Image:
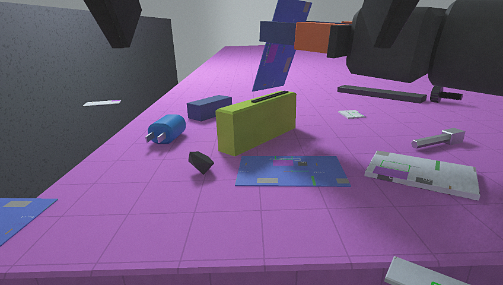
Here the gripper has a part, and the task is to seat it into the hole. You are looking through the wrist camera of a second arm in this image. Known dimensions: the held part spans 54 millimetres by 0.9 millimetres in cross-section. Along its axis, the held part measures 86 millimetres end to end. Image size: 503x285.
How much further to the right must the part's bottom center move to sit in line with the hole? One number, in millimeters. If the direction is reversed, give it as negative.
2.2
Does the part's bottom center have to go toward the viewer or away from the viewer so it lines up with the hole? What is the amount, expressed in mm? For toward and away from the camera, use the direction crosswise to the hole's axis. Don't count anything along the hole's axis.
Unclear from this view: somewhere between 4.0 mm toward and 16.0 mm away. A closer look or another angle would help.
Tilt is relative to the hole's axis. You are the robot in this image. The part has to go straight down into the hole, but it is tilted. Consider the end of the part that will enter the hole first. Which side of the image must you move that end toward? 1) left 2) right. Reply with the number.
2
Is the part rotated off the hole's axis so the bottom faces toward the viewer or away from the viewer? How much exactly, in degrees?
away, 10°
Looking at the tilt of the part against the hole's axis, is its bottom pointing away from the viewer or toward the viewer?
away
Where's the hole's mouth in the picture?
(270, 95)
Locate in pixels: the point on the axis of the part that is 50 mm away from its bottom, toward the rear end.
(284, 40)
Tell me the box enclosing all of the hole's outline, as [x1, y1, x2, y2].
[253, 91, 286, 100]
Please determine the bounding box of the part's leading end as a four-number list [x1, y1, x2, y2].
[252, 85, 283, 91]
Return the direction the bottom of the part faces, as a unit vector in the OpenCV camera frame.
[-0.26, 0.82, 0.51]
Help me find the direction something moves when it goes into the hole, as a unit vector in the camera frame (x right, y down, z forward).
[0.03, 0.93, 0.36]
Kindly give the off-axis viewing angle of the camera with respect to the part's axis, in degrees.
70°
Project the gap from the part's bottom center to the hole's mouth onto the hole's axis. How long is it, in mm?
8.1 mm
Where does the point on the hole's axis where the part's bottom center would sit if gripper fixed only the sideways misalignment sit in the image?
(270, 87)
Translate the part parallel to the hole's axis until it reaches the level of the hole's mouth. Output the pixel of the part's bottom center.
(268, 96)
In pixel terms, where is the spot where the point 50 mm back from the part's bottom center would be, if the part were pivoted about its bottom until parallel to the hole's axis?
(268, 37)
